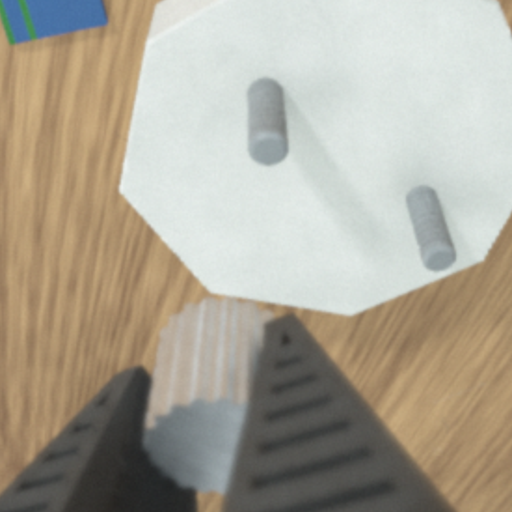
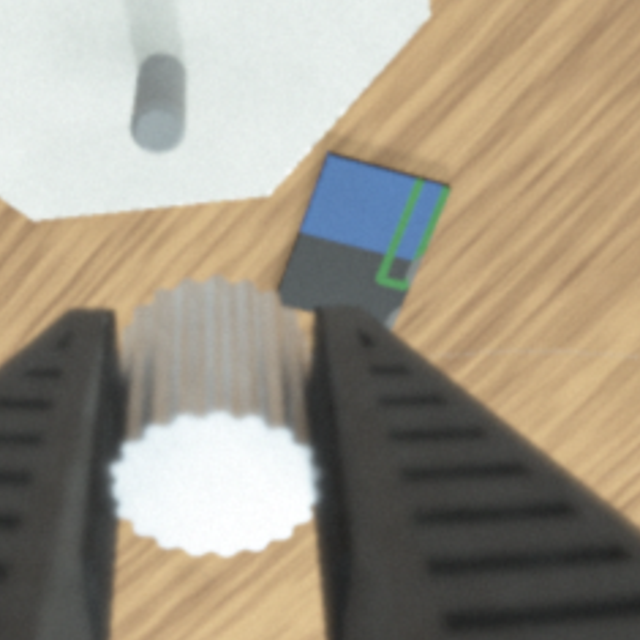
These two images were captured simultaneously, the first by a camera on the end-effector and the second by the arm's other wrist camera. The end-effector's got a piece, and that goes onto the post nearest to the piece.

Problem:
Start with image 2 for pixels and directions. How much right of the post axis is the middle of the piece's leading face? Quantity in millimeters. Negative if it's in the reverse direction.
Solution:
7

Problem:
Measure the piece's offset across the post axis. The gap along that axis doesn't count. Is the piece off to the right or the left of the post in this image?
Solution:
The right

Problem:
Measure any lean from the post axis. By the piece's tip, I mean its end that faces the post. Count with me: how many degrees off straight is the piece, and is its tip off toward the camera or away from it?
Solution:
7 degrees, toward the camera.

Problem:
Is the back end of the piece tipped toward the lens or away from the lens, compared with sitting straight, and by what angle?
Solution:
Away from the lens, 7°

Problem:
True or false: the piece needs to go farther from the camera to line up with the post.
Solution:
False

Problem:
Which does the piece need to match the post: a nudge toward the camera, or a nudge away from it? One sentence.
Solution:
It needs a nudge toward the camera.

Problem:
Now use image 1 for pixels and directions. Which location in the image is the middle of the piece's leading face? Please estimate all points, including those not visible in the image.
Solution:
(225, 347)

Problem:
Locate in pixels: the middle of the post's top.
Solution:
(268, 151)

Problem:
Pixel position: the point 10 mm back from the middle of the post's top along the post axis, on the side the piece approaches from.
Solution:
(270, 184)

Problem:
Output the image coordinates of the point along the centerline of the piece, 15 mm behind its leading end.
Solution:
(219, 431)

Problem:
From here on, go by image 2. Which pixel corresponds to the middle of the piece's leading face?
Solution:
(214, 349)

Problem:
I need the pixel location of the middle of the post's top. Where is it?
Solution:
(157, 131)

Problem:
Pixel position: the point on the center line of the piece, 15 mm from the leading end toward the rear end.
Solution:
(215, 464)

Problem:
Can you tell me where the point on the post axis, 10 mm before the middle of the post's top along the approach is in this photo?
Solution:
(155, 161)

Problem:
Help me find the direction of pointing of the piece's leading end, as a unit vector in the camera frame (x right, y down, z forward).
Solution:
[-0.01, -0.54, 0.84]

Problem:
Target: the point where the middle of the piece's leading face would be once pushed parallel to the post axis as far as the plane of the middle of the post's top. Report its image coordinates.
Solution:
(207, 153)

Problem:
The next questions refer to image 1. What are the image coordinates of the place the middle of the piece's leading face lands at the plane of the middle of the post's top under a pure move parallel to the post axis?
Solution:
(228, 151)
